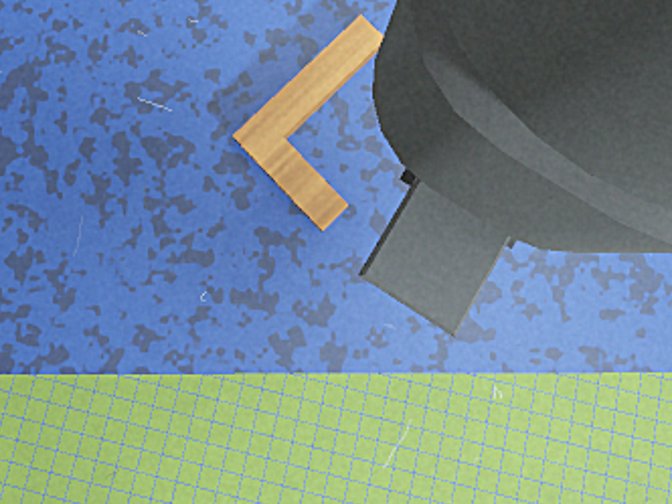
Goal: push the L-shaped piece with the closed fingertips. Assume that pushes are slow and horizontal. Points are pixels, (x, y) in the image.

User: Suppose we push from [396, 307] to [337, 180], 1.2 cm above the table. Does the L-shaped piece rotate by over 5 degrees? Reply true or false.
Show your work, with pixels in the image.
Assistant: In the image, it goes mostly up.
The center of mass is at [307, 121].
The push's line passes through the center of mass.
Pushing up, through the center of mass, slides it with almost no turn.
Answer: false
